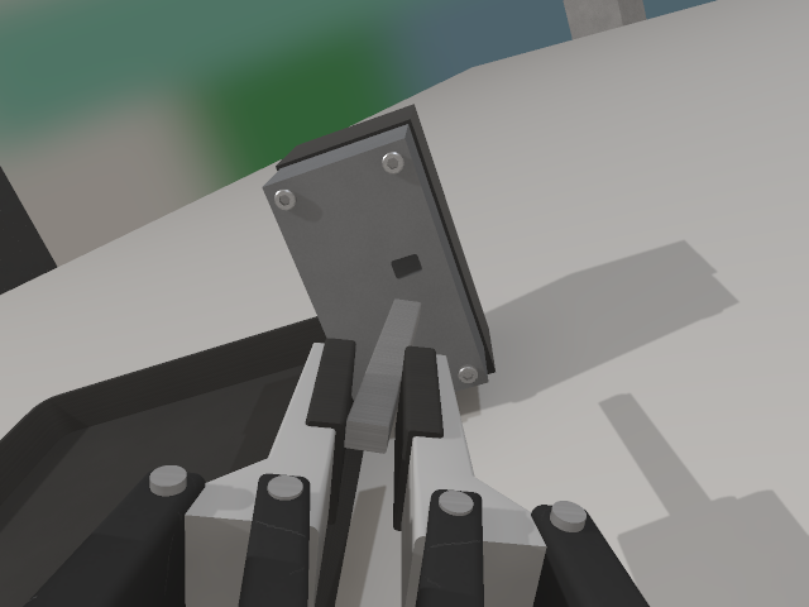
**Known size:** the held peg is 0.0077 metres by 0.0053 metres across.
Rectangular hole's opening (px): x=406, y=266
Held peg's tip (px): x=406, y=309
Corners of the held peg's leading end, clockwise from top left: x=394, y=298, x=421, y=302, x=419, y=320, x=392, y=316
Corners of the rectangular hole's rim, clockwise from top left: x=390, y=261, x=416, y=253, x=423, y=271, x=396, y=279
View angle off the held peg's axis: 18°
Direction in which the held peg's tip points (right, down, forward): [0.10, -0.28, 0.96]
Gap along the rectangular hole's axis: 25.1 mm
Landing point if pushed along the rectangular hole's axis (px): x=410, y=277

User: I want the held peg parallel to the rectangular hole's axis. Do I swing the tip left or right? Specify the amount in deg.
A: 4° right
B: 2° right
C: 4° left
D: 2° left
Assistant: C

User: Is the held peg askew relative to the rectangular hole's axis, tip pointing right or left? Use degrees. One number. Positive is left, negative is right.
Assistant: -4

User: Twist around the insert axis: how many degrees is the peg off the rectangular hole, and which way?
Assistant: 26°, clockwise

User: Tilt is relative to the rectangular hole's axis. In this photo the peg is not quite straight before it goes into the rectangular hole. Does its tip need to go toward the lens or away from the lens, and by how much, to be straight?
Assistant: Toward the lens, 6°

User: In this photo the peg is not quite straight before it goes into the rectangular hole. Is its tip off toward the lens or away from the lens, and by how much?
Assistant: Away from the lens, 6°

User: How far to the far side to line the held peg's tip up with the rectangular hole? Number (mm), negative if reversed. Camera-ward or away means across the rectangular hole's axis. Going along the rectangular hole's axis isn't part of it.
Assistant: -3.5
